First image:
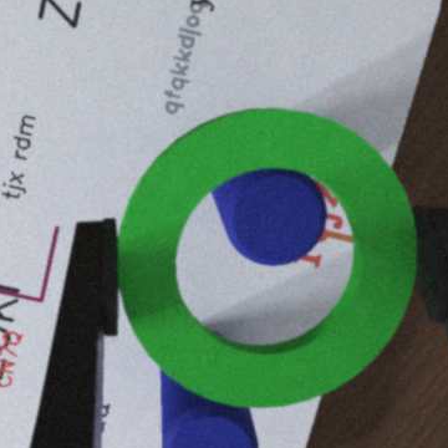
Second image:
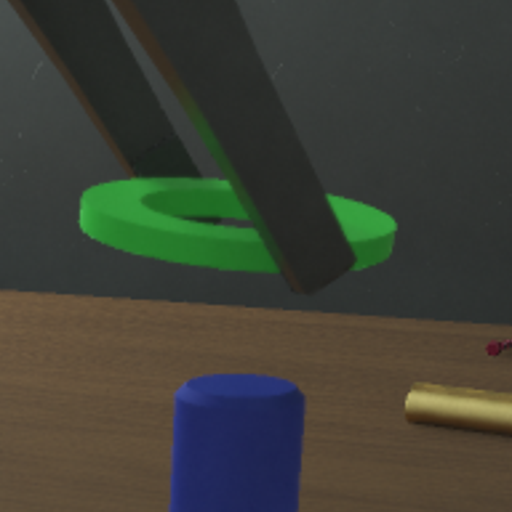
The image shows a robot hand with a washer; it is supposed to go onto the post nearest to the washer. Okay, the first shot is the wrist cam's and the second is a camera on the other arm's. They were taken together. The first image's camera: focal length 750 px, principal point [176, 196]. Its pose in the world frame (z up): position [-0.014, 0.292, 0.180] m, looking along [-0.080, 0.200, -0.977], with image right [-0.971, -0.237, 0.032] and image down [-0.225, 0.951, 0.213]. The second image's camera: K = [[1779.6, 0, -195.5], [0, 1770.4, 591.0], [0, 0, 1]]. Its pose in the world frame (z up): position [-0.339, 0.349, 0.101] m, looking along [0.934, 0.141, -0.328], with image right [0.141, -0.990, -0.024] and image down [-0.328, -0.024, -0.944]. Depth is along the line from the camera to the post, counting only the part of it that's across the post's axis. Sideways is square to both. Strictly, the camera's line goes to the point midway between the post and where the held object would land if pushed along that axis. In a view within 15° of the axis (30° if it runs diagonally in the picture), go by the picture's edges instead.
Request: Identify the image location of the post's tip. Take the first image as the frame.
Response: [276, 218]
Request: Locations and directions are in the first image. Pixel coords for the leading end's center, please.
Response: [264, 256]
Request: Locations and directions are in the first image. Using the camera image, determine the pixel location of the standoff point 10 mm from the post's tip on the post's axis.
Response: [285, 231]
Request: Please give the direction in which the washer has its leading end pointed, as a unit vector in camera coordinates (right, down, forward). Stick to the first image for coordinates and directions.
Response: [-0.12, -0.15, 0.98]
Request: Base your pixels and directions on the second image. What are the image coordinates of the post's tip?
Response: [240, 385]
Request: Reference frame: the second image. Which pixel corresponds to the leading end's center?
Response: [232, 236]
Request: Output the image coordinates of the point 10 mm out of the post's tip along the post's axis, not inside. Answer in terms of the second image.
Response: [244, 324]
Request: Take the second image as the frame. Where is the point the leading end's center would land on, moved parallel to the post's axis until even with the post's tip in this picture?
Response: [224, 377]
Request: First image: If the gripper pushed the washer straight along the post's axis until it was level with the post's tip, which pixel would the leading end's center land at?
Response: [247, 222]
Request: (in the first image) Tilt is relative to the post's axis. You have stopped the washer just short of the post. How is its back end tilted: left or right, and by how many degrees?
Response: Right, 6°
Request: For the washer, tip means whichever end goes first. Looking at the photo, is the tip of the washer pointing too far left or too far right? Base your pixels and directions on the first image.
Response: It's pointing too far left.
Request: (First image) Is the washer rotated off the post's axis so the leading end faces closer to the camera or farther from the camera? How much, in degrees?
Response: 1 degree farther
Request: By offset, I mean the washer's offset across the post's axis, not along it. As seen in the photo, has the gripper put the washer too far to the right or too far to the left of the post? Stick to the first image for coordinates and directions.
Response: It has put it too far to the left.
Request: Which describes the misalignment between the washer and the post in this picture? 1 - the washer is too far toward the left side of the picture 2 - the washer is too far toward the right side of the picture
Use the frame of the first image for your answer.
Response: 1
